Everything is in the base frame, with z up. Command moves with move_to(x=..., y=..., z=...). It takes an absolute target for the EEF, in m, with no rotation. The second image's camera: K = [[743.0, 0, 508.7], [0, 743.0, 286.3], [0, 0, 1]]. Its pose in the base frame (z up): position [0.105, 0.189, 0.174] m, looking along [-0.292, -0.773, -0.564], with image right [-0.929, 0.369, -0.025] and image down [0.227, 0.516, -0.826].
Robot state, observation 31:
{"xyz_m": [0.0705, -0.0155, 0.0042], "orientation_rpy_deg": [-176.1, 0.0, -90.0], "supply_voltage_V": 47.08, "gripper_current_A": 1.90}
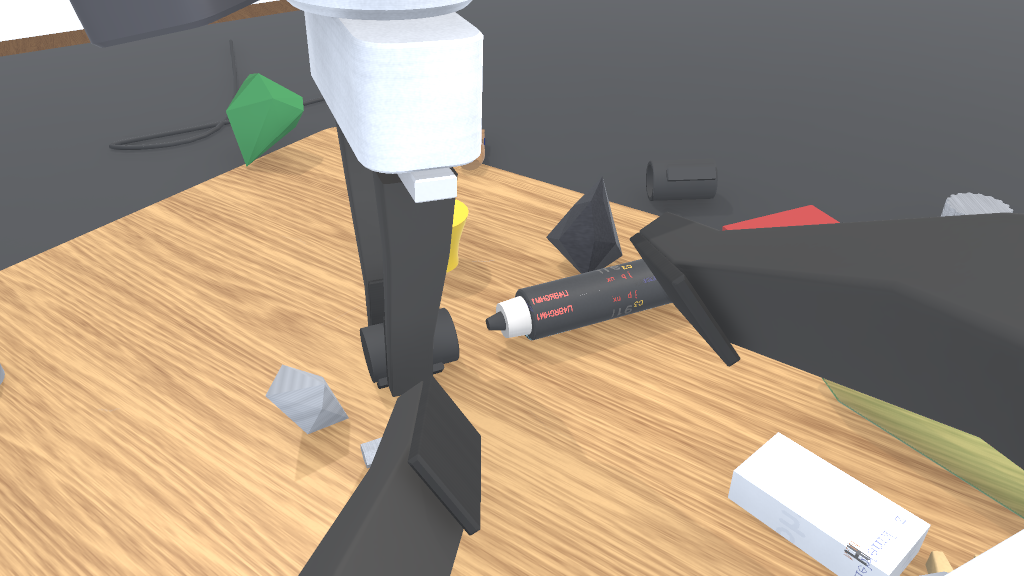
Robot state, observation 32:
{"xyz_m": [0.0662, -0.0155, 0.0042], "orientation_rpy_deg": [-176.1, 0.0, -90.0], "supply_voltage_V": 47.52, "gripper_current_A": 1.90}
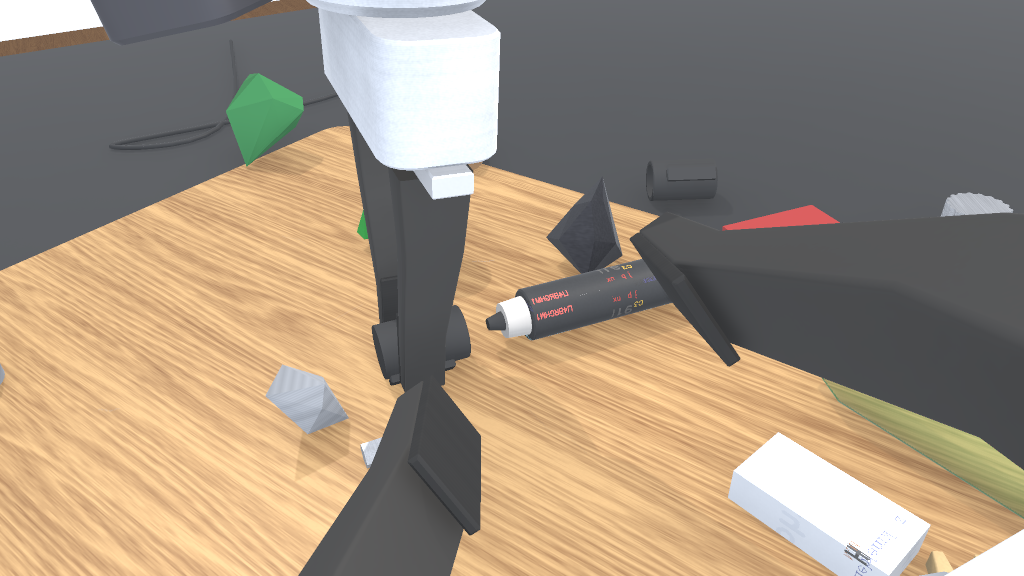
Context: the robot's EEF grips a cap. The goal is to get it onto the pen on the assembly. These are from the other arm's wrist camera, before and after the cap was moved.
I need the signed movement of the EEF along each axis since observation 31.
[-0.0043, 0.0000, 0.0000]
